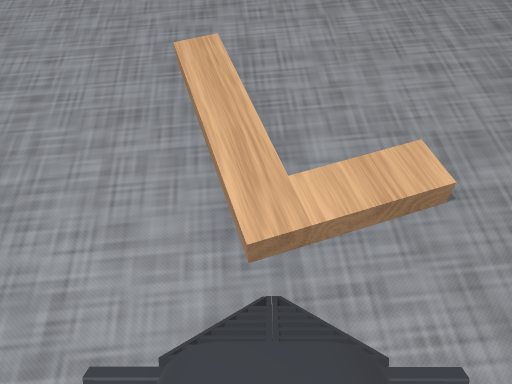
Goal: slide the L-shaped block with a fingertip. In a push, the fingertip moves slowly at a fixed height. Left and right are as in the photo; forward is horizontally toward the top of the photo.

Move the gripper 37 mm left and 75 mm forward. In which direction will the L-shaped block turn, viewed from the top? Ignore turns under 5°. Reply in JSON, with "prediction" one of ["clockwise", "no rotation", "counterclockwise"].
{"prediction": "clockwise"}

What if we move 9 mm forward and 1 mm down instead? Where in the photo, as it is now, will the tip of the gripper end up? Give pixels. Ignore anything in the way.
(271, 288)
